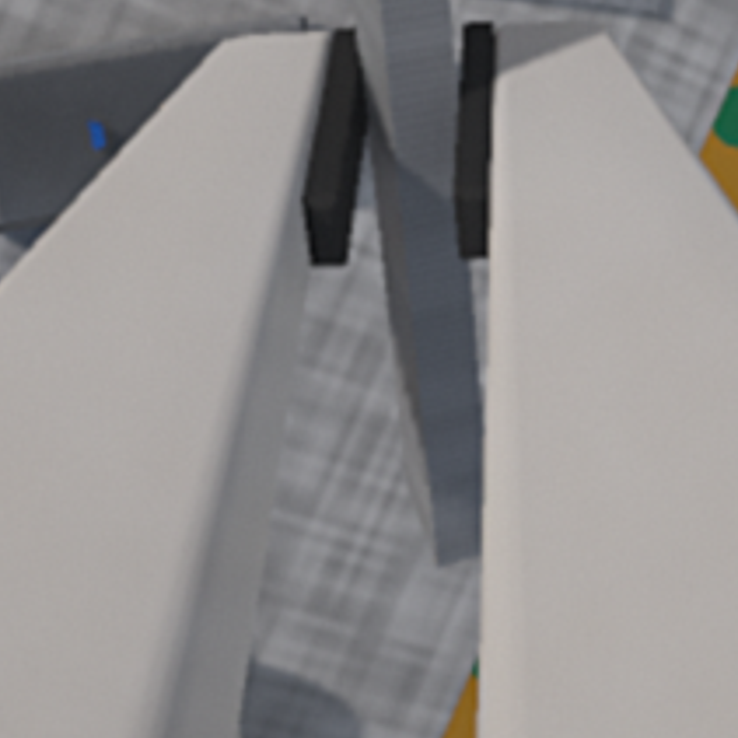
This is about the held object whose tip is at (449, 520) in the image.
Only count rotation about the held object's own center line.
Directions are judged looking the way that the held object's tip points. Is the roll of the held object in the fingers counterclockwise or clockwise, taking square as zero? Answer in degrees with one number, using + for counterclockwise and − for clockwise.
18
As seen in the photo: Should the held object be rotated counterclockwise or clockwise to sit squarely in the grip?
Clockwise
